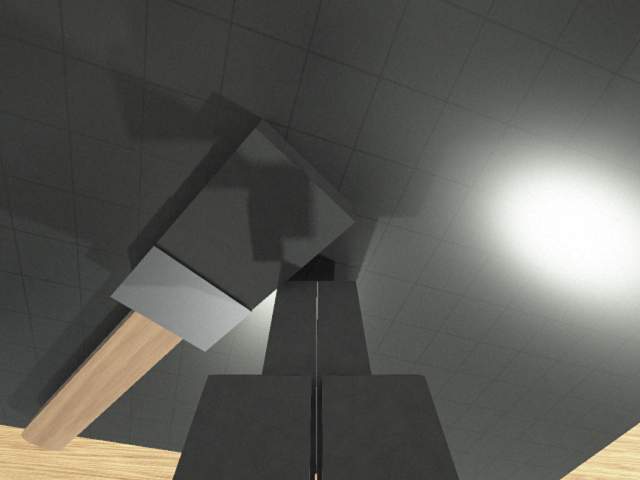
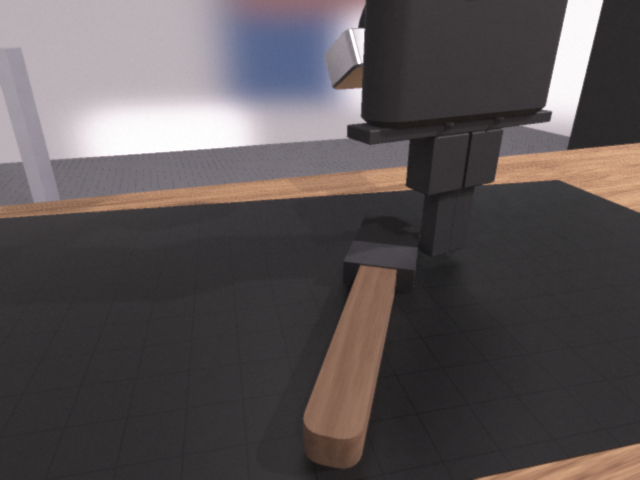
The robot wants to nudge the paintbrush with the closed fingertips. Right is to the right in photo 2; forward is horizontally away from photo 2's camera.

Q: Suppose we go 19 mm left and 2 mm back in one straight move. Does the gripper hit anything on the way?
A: Yes
